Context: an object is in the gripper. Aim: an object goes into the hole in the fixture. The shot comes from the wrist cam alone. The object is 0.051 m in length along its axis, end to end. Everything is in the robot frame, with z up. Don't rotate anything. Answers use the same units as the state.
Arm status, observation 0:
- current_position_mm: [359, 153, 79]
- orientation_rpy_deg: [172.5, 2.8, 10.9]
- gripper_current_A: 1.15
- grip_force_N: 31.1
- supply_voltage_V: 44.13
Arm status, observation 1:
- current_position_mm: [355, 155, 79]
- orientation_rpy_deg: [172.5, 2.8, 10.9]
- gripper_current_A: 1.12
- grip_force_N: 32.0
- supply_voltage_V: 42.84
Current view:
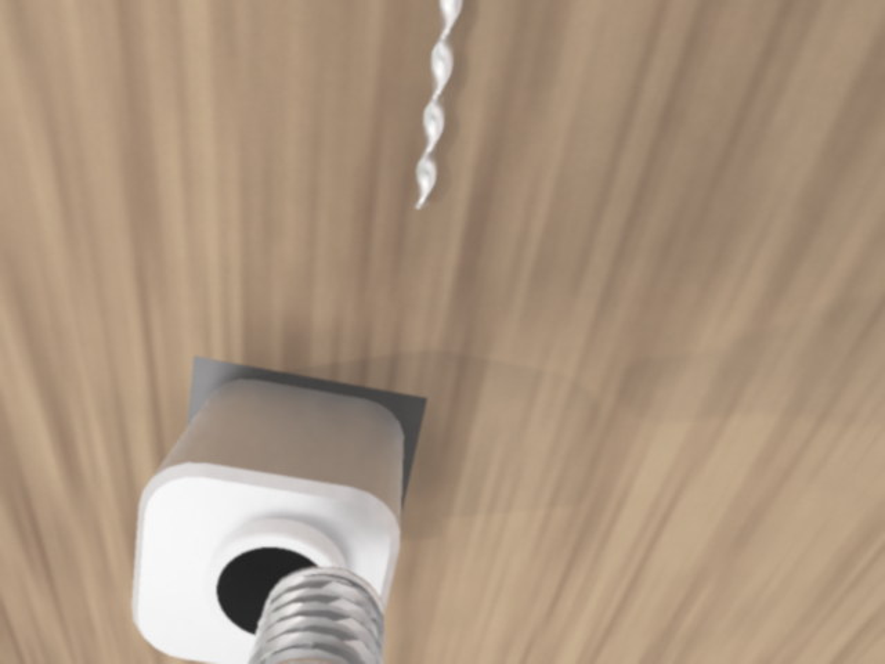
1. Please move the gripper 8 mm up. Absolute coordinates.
[355, 155, 87]

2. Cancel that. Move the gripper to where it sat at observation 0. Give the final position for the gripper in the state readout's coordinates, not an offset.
[359, 153, 79]
